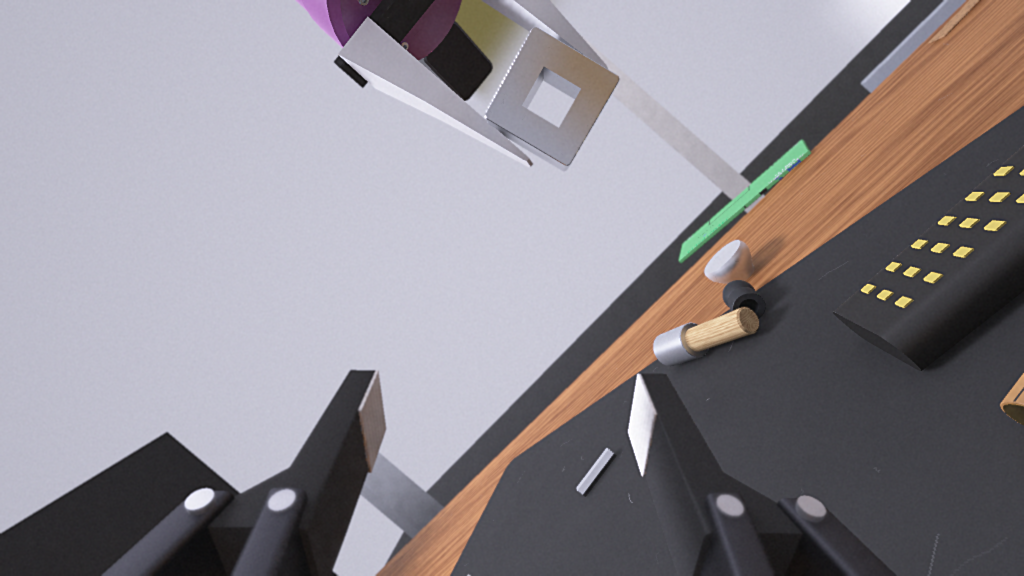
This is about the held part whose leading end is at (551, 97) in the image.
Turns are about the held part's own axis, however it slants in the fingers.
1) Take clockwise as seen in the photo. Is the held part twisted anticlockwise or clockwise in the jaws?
Anticlockwise

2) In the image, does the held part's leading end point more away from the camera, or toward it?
Toward

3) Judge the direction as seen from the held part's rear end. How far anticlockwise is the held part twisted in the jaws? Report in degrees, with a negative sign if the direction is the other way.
-12
